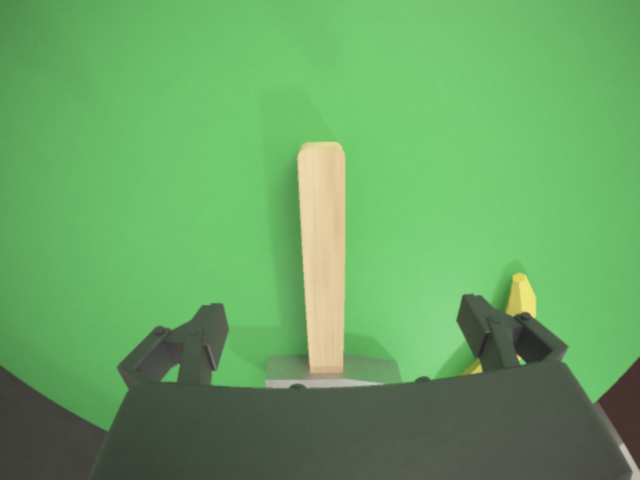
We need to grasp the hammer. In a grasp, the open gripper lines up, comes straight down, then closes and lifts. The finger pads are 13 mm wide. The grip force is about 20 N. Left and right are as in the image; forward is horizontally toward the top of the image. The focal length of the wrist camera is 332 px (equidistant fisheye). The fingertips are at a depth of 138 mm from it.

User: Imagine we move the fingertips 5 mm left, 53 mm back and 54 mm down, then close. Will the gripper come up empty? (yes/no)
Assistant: no

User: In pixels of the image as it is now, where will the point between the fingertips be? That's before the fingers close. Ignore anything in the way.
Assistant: [327, 325]

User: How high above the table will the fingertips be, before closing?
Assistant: 9 mm

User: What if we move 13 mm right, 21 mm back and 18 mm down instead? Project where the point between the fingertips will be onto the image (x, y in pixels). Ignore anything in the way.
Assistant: [366, 324]

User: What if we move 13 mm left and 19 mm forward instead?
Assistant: [314, 277]

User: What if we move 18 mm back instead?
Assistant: [343, 344]

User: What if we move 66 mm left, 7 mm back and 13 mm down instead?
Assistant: [206, 307]
